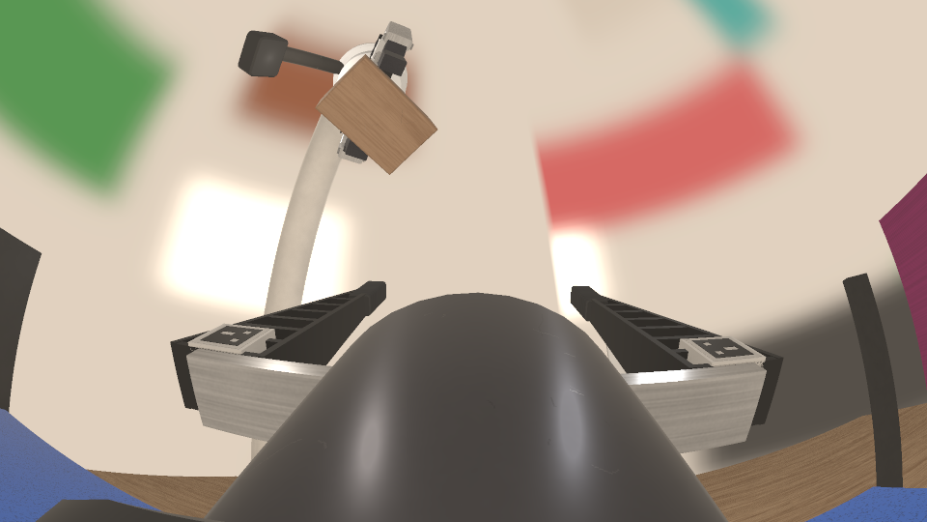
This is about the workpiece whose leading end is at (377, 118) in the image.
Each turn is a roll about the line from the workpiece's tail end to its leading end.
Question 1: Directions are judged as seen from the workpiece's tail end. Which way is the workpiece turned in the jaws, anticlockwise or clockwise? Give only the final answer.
anticlockwise

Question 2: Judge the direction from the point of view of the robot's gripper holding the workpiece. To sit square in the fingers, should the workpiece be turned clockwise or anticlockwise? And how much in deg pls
24 deg clockwise

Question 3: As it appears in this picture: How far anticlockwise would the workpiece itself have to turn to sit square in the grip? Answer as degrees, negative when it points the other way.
24
